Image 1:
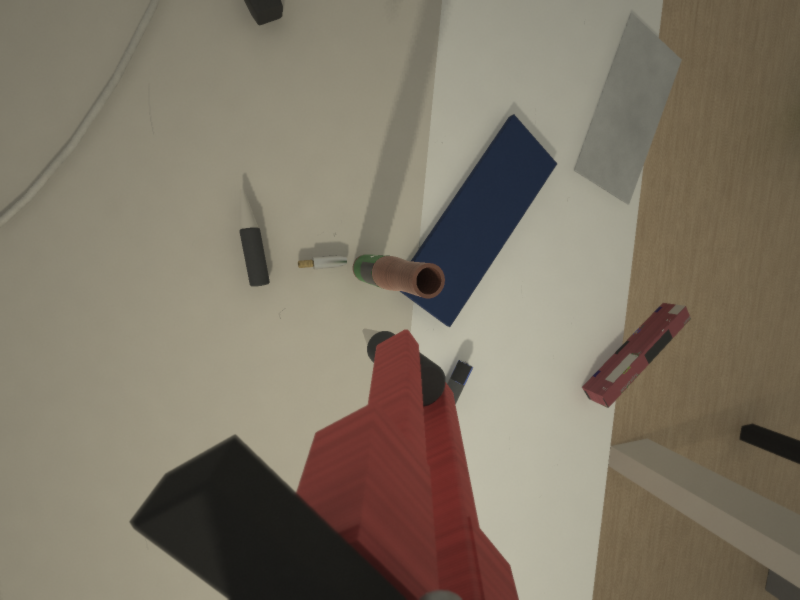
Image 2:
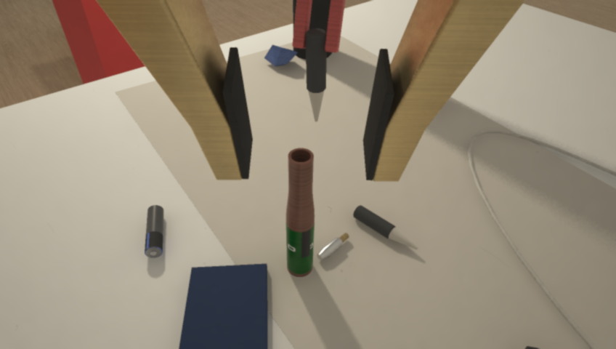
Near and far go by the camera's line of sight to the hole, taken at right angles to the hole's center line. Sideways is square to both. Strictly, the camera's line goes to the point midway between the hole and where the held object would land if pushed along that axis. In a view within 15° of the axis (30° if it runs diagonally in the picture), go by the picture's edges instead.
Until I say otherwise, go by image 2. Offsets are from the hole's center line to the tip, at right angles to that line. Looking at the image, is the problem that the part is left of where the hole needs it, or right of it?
It's right of it.
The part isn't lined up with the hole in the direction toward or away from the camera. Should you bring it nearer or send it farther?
Nearer
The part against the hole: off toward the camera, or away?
away
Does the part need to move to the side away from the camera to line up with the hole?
No
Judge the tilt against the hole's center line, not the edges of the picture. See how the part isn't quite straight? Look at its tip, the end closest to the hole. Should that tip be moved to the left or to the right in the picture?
Left
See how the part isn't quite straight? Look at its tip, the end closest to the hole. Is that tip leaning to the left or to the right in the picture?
Right
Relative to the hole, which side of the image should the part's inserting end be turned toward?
Left
